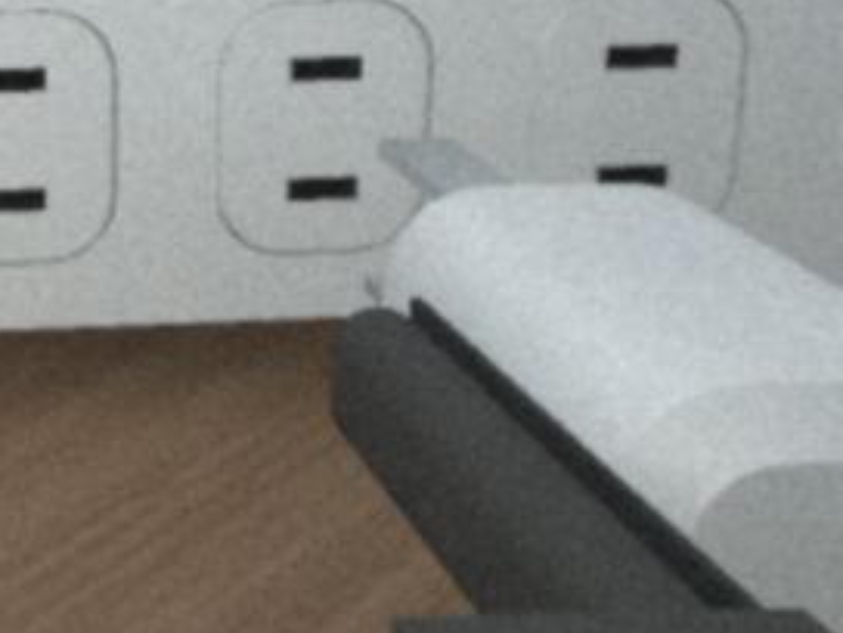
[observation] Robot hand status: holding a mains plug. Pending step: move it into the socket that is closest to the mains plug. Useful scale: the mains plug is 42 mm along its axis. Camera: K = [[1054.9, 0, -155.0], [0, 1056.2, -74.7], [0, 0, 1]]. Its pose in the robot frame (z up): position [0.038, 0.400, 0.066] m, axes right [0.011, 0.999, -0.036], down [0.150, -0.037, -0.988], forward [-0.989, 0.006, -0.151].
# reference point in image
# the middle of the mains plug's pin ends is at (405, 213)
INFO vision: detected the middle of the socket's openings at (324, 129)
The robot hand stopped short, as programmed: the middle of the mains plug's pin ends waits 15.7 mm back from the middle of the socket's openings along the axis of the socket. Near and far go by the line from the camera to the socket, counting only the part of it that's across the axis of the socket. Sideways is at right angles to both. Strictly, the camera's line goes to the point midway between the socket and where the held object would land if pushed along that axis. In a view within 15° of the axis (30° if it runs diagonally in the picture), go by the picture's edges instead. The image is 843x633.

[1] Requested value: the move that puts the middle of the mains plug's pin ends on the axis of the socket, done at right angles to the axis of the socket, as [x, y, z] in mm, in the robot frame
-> [0.0, 0.1, 2.0]
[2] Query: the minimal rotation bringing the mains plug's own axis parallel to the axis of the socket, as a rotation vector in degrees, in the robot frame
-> [0, -3, 1]
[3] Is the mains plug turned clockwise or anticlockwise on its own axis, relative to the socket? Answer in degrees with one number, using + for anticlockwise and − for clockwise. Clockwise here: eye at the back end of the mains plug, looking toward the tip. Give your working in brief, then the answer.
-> Across its tip, its midline runs from (398, 287) to (413, 136)
Matched to the socket, that would run from (399, 287) to (411, 136)
So it's rolled about 1° clockwise
So: -1
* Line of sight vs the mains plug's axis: 37°
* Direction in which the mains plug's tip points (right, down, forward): [0.00, -0.20, 0.98]
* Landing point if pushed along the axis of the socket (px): (322, 148)
